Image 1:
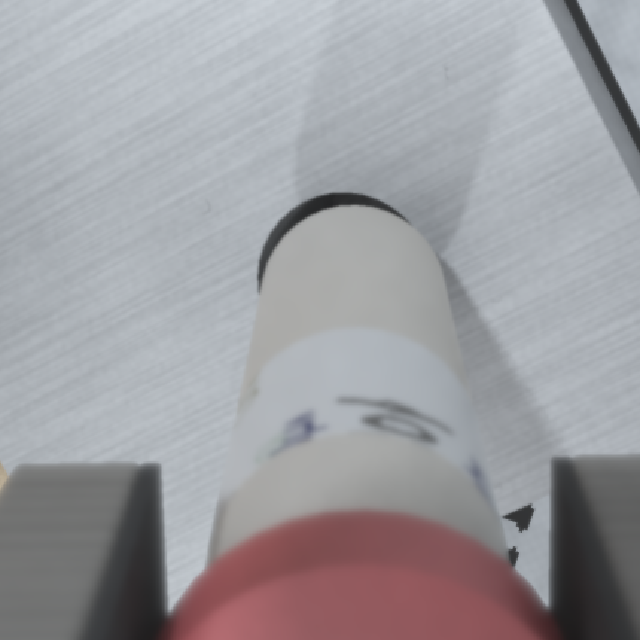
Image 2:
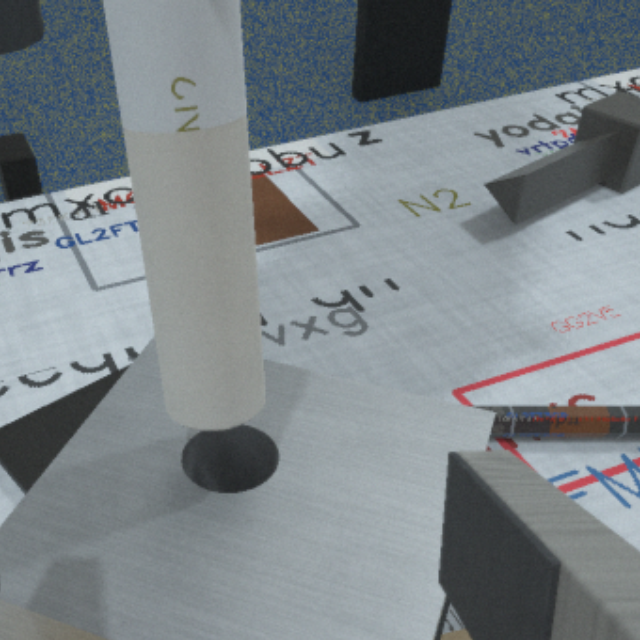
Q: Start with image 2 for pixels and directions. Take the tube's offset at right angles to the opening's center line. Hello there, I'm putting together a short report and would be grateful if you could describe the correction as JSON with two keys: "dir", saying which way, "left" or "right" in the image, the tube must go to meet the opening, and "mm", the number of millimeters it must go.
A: {"dir": "right", "mm": 2.1}

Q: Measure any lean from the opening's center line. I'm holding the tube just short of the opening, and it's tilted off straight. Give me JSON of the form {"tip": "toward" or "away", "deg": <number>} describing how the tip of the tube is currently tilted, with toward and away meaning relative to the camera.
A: {"tip": "toward", "deg": 9.6}

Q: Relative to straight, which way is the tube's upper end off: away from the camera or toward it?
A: Its upper end is off away from the camera.

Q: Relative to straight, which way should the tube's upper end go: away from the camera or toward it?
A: Its upper end should go toward the camera.

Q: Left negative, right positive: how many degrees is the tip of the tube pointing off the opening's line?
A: 2.2°

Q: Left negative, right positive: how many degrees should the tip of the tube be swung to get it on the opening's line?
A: -2.2°

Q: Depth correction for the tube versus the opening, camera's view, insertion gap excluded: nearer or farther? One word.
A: nearer
